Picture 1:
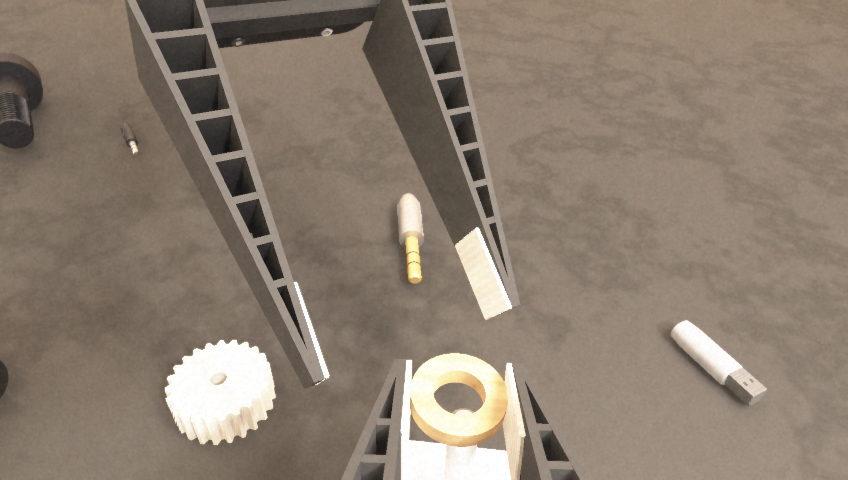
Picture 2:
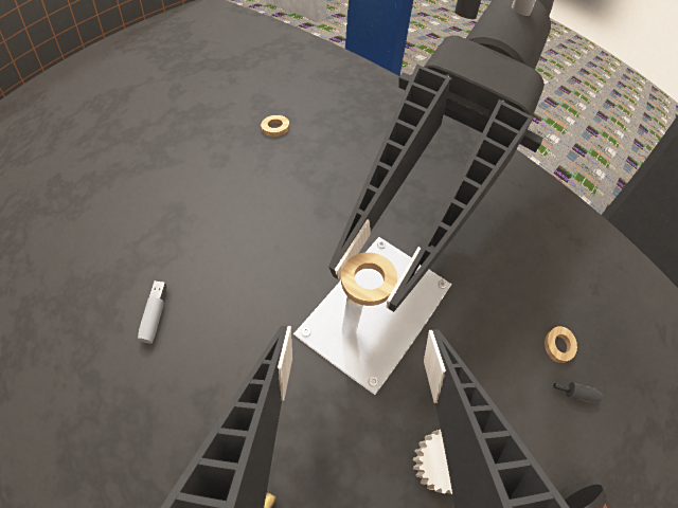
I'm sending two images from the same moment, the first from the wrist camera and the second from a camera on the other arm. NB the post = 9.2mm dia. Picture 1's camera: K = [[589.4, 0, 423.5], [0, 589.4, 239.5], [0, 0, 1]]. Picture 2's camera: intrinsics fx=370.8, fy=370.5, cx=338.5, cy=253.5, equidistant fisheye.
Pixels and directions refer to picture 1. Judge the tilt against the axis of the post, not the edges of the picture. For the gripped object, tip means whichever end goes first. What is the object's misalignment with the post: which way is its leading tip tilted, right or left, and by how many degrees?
Left, 3 degrees
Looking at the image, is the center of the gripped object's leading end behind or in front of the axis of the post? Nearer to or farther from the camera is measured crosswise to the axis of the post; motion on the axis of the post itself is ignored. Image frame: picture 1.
In front
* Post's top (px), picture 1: [464, 418]
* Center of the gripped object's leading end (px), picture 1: [457, 403]
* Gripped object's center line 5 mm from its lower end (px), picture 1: [459, 392]
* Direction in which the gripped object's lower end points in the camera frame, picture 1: [-0.08, 0.77, 0.64]
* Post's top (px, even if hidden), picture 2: [356, 296]
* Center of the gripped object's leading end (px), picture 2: [368, 281]
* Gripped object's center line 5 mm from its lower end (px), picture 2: [369, 275]
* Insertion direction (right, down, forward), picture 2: [-0.05, 0.53, 0.85]
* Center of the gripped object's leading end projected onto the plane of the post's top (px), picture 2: [365, 293]
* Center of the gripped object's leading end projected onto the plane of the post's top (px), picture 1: [454, 430]
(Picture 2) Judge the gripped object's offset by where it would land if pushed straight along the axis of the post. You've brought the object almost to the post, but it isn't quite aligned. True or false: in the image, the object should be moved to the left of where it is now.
True
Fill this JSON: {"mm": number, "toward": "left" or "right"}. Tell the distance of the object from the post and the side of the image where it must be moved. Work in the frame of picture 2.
{"mm": 4.0, "toward": "left"}
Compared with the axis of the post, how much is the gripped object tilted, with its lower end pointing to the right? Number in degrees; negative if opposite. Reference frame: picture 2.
3
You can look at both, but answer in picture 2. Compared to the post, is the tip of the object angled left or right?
Right.
